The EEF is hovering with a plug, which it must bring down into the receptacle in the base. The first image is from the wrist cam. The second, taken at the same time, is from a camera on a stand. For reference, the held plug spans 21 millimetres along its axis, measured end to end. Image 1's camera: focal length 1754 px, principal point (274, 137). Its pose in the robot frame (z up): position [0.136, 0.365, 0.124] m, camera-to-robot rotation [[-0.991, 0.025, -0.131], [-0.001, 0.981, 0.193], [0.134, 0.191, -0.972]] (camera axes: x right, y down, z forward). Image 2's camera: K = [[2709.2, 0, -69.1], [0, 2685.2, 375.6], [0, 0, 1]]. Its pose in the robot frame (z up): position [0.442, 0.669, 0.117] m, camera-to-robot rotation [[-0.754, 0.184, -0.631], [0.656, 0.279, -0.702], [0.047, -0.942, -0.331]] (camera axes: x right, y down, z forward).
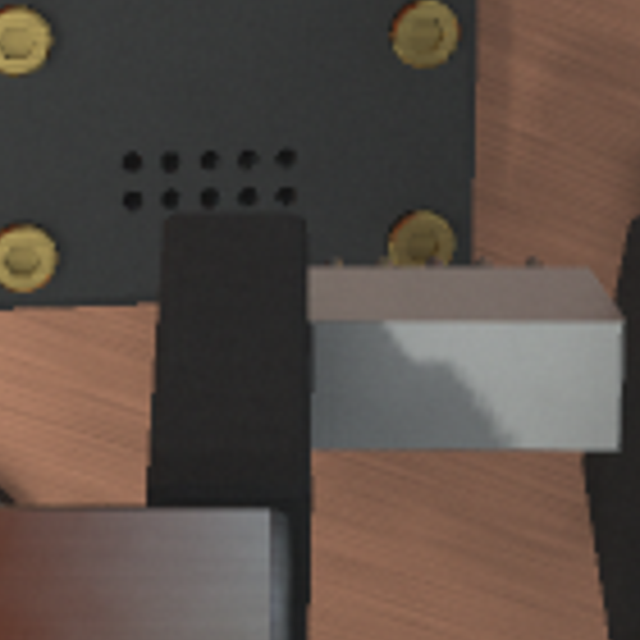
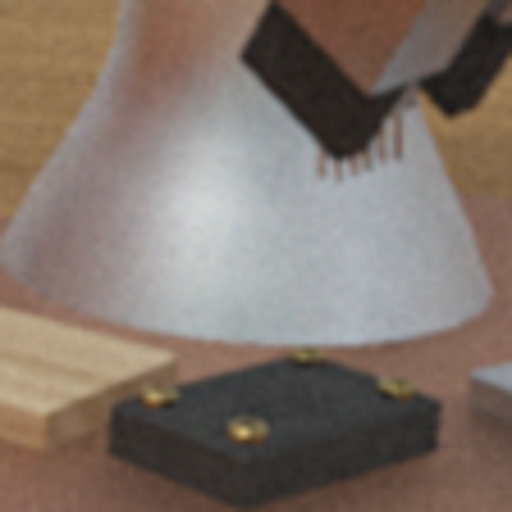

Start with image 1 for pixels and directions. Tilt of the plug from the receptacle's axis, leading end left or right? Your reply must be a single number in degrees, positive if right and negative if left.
7.7

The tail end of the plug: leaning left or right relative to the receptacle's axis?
Left

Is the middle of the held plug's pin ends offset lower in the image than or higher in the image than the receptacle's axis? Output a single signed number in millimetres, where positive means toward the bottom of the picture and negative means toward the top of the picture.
0

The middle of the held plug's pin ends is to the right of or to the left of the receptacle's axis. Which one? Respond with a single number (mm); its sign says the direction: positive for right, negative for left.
12
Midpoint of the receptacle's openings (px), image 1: (210, 179)
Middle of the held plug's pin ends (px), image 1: (433, 290)
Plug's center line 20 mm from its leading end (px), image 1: (463, 380)
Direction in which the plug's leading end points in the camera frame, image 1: [0.00, -0.18, 0.98]
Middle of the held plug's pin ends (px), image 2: (359, 168)
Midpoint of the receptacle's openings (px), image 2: (289, 404)
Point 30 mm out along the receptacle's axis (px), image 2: (306, 229)
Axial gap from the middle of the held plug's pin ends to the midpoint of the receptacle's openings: 38 mm
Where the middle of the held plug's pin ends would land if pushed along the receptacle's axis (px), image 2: (336, 391)
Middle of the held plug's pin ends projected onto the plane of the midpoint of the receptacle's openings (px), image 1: (339, 174)

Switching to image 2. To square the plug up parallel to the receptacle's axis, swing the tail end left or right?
Right
